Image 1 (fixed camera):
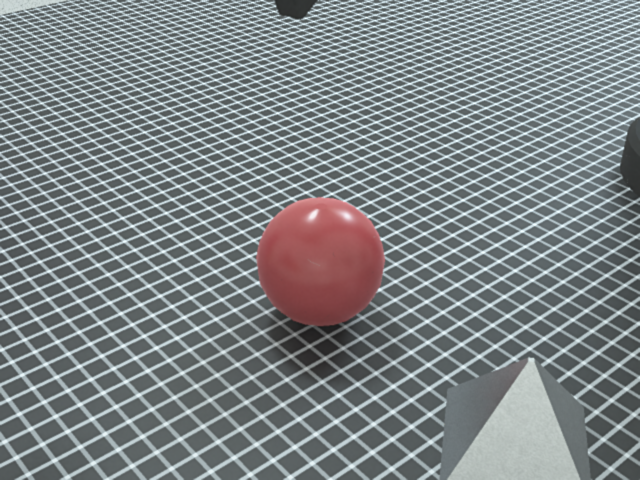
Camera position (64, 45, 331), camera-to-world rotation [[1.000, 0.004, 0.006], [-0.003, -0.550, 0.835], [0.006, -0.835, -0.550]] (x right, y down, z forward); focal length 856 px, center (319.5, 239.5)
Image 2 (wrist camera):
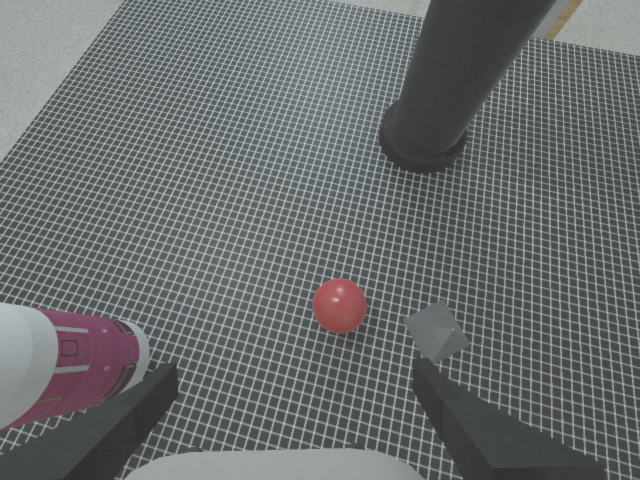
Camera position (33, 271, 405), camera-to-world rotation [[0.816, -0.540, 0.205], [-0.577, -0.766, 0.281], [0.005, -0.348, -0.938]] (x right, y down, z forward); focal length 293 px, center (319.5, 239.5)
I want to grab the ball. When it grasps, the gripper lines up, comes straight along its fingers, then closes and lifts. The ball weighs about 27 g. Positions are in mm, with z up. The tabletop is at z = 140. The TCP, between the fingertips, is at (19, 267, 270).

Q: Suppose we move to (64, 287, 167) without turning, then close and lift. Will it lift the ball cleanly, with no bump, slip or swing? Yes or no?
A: Yes

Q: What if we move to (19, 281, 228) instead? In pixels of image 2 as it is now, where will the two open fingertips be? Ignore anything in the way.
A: (200, 349) and (374, 346)

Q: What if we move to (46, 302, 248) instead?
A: (214, 286) and (395, 282)
